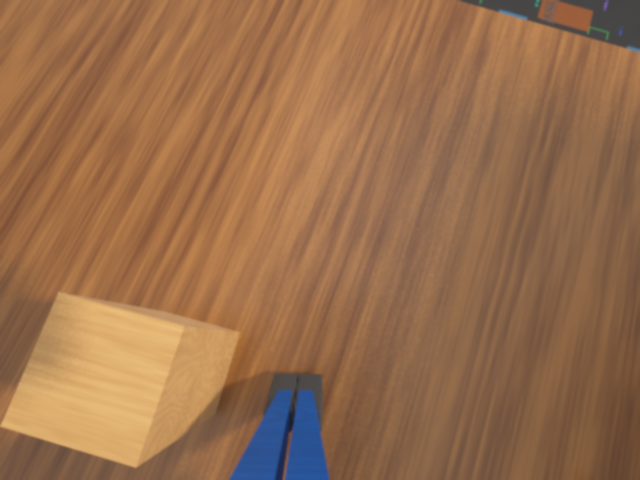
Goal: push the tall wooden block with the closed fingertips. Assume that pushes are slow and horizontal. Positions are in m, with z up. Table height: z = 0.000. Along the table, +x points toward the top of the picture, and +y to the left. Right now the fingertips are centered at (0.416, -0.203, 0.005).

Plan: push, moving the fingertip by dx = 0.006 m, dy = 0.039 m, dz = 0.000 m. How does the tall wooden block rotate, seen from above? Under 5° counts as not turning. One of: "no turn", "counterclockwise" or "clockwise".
no turn
